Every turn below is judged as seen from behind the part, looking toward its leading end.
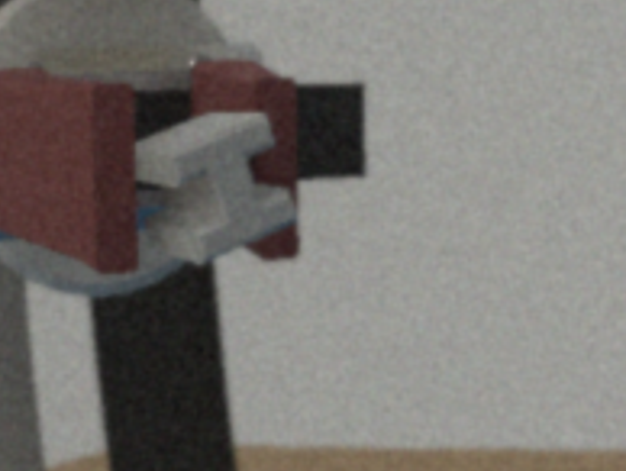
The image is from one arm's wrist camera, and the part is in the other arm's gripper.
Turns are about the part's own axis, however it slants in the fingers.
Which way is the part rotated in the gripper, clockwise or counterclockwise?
clockwise

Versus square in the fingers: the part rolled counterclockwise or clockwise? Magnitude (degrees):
17.3° clockwise
